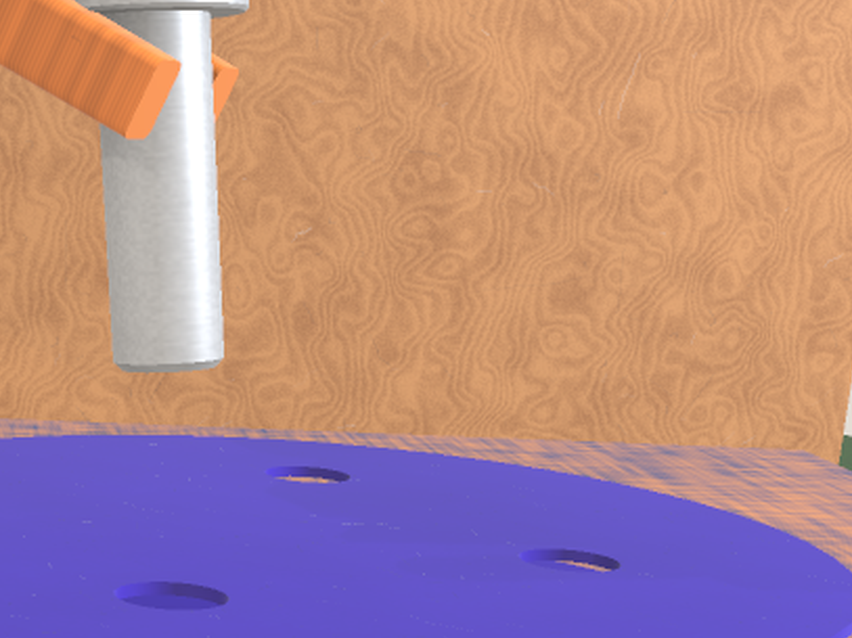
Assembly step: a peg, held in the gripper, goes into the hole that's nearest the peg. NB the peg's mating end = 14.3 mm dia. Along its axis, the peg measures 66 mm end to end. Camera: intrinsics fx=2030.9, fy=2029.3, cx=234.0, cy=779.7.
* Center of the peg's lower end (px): (169, 368)
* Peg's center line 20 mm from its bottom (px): (161, 207)
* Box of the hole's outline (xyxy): [114, 581, 228, 609]
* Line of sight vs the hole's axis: 76°
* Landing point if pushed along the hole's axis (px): (158, 571)
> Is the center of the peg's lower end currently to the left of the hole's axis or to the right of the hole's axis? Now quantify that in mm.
1.8 mm left
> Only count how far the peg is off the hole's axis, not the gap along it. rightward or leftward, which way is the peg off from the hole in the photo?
leftward
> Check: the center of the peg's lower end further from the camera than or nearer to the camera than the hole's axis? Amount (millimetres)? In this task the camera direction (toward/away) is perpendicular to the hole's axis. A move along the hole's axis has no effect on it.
13.3 mm further
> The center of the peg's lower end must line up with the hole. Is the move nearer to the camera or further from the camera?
Nearer
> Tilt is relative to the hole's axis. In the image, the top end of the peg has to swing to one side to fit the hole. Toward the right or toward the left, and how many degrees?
Toward the right, 6°
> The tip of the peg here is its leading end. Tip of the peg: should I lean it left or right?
Left.
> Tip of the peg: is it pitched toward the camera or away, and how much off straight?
Toward, 3°
